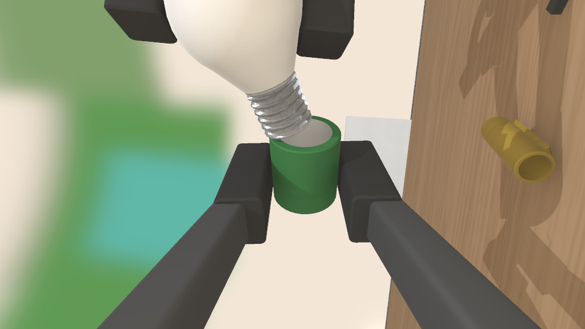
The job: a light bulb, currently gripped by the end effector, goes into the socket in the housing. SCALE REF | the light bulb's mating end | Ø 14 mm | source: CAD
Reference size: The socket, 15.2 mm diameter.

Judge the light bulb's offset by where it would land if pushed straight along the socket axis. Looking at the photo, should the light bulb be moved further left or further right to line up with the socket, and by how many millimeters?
Further right, 4.4 mm
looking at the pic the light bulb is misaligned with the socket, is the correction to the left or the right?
to the right
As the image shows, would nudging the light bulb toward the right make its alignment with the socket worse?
No
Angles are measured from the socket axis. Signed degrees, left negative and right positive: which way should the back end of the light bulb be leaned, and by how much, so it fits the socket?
+19.7°
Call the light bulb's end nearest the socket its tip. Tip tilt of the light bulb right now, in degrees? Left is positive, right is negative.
-19.7°
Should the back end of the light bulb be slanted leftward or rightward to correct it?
It should be slanted rightward.
